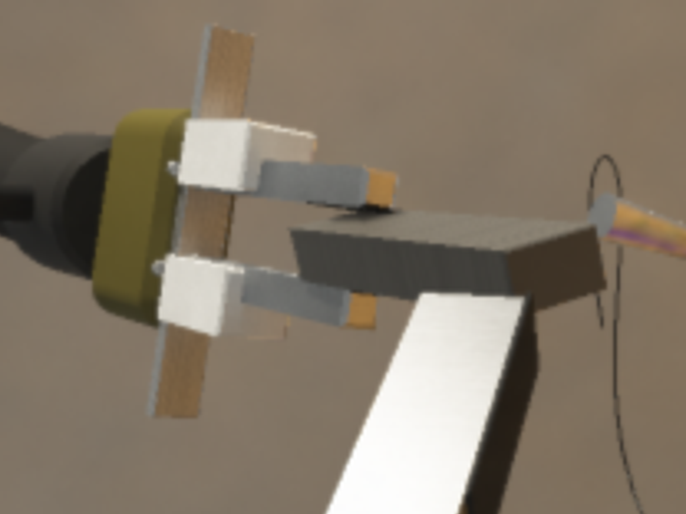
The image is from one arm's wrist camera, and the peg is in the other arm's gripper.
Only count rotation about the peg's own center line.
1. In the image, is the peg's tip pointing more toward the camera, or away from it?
toward

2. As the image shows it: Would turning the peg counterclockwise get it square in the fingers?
no
